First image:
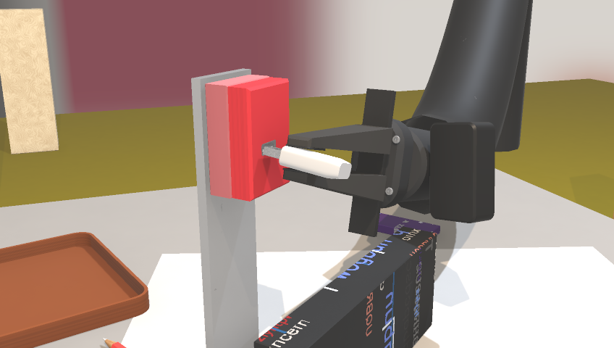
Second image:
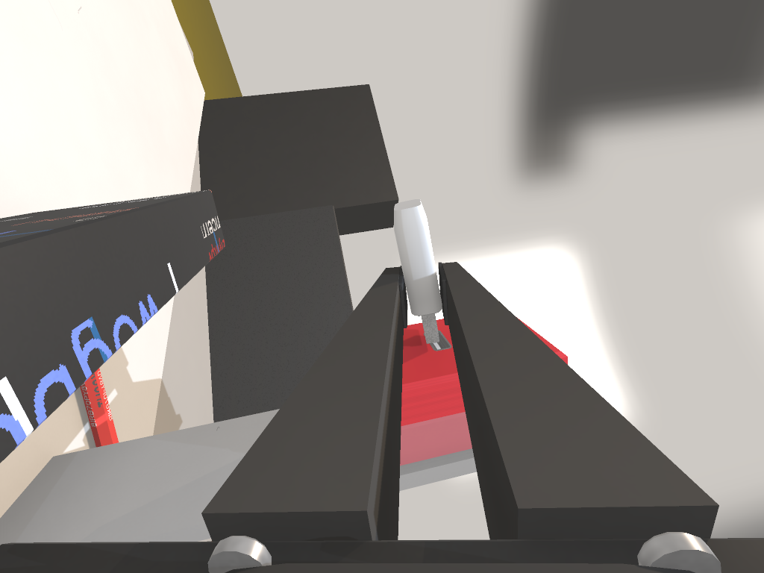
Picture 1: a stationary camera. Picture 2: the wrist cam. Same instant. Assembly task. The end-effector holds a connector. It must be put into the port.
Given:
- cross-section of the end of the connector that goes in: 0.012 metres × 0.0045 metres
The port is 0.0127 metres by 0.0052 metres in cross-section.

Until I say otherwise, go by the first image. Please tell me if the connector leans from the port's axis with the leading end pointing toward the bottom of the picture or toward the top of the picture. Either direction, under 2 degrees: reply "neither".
up
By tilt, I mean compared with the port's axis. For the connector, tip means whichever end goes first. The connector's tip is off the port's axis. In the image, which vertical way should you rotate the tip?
Down
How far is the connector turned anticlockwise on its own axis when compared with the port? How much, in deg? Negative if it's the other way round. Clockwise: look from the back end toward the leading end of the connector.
-15
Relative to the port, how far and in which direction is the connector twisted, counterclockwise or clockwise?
It's twisted 15° clockwise.
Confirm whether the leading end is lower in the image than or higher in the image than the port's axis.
lower
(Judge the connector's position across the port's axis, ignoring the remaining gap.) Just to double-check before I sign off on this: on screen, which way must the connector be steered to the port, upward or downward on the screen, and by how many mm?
Upward, 2 mm
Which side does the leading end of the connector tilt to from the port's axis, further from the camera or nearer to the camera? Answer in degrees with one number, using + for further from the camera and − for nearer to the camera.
-2
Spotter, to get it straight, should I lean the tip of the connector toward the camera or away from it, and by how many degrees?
Away from the camera, 2°
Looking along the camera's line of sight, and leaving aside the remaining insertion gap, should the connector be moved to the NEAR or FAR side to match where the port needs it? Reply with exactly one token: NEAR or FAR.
FAR
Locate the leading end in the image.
(269, 150)
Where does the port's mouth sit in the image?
(268, 147)
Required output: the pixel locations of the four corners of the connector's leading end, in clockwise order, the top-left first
(263, 146), (275, 147), (273, 155), (262, 154)
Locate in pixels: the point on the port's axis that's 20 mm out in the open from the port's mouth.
(300, 152)
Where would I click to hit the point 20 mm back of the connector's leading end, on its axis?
(300, 159)
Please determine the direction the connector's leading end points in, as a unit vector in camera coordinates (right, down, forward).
[-0.86, -0.24, 0.46]
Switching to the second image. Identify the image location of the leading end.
(432, 334)
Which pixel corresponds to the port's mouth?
(437, 340)
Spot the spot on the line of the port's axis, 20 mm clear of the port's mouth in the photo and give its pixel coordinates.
(433, 287)
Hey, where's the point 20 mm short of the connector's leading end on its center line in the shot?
(422, 283)
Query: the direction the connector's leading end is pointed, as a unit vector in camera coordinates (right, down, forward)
[0.21, 0.91, 0.36]
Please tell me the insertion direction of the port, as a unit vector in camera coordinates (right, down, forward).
[0.11, 0.93, 0.35]
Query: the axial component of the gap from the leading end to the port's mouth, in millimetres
1 mm
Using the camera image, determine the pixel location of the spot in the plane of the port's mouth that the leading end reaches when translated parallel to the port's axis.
(432, 338)
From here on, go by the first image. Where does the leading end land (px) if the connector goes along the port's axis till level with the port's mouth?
(266, 150)
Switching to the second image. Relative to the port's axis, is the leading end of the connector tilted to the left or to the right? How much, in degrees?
right, 6 degrees
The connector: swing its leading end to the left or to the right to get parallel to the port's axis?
left
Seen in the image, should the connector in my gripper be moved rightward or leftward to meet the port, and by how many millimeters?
Rightward, 2 mm
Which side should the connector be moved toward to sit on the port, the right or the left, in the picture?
right
